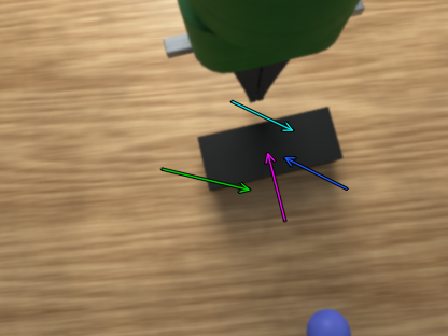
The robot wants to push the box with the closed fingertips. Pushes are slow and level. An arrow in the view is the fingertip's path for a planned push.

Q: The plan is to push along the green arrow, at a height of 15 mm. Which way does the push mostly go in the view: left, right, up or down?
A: right

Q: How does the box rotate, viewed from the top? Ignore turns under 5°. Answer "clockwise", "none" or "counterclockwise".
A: counterclockwise
